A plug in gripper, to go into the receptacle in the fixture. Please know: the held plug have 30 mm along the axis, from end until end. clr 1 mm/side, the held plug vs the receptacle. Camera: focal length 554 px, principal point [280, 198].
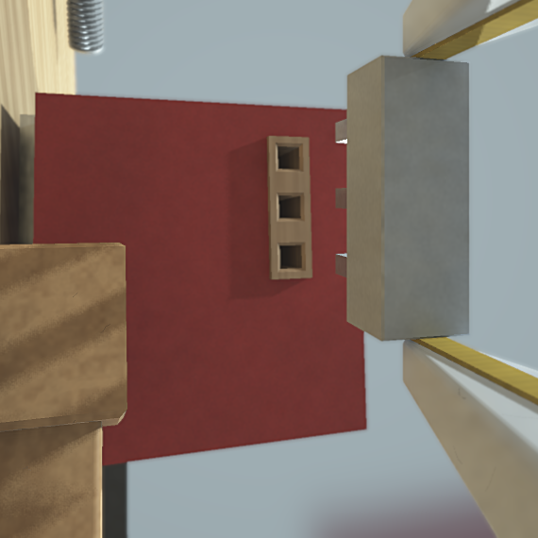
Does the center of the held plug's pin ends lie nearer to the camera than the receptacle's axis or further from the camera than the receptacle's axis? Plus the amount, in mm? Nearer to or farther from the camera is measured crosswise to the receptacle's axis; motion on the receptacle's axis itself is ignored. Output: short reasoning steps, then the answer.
Leading end at [344, 198], receptacle at [290, 206]
Gap along the axis ≈ 32.9 mm
Pushed straight in, it lands at [288, 208]
Its miss has a component of 2.1 px nearer to the camera
Scale that way ≈ 3.94 px/mm
Offset = 2.1 / 3.94 = 0.5 mm
Answer: 0.5 mm nearer
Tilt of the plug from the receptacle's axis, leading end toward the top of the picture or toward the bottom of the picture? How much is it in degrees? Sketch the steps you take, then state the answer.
Leading end at [344, 198]
30 mm back along its center line: [427, 198]
If it were straight, that would be at [437, 180]
The difference has a component of 15.2 px toward the bottom of the picture
At about 7.58 px/mm, that's 15.2 / 7.58 = 2.0 mm
Its tail end leans asin(2.0 / 30) = 4° that way, so its leading end points toward the top of the picture
Answer: 4 degrees up
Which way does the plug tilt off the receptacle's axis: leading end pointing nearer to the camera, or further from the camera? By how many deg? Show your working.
If it were straight, the plug would be seen about 24° from end-on
It's seen about 21° from end-on
Its tail end leans 24 - 21 = 3° nearer to the camera, so its leading end points further from the camera
Answer: 3 degrees further
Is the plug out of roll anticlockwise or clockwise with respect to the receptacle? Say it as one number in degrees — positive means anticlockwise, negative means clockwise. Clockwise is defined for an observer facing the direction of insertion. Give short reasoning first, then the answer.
Across its leading end, its midline runs from [344, 273] to [344, 123]
Matched to the receptacle, that would run from [344, 273] to [344, 123]
So it's rolled about 0°
Answer: 0
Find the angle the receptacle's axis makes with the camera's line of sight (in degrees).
19
